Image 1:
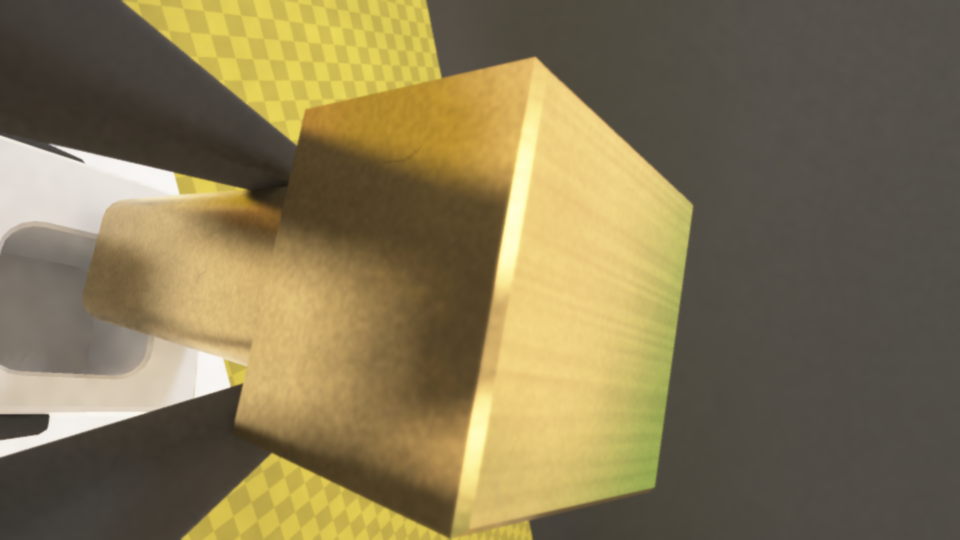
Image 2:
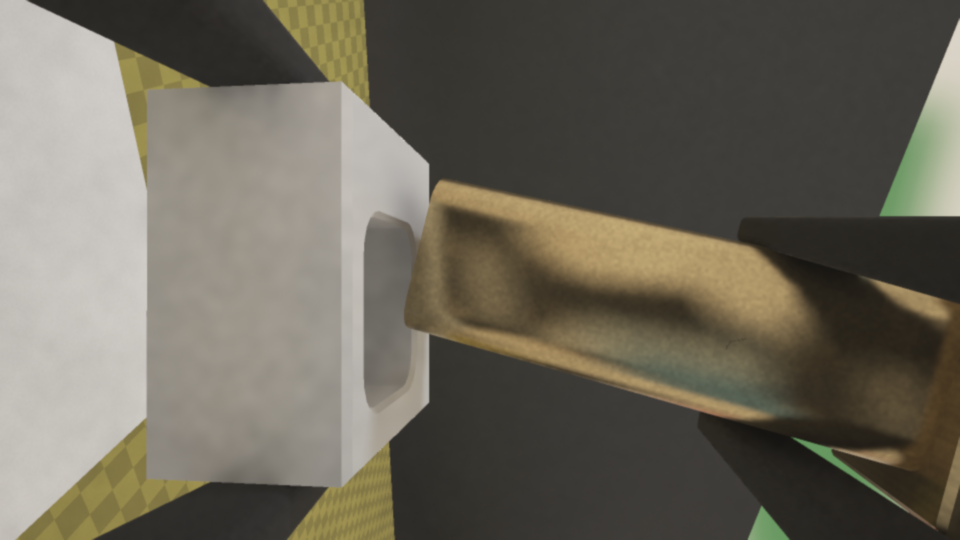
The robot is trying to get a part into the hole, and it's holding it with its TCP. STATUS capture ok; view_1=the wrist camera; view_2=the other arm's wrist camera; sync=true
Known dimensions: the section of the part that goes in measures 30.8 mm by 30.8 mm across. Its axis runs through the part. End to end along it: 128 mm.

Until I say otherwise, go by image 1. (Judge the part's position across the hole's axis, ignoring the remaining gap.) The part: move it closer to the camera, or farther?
Closer
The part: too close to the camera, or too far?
Too far
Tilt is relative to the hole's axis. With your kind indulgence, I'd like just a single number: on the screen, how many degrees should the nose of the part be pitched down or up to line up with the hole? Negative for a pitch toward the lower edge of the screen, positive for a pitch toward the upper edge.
-9°
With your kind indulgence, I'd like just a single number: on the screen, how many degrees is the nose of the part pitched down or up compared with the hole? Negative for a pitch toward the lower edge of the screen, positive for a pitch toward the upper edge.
+9°
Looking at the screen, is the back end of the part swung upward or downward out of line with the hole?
downward
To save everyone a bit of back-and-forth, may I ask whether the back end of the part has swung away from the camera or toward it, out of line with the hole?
Toward
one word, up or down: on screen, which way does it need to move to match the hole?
down
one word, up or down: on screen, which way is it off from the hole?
up
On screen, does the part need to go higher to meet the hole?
No
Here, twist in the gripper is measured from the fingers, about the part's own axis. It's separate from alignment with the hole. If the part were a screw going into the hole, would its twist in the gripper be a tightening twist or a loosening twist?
It would be a tightening twist of 13 degrees.
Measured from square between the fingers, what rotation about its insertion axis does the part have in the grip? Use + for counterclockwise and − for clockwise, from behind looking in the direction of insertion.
-13°
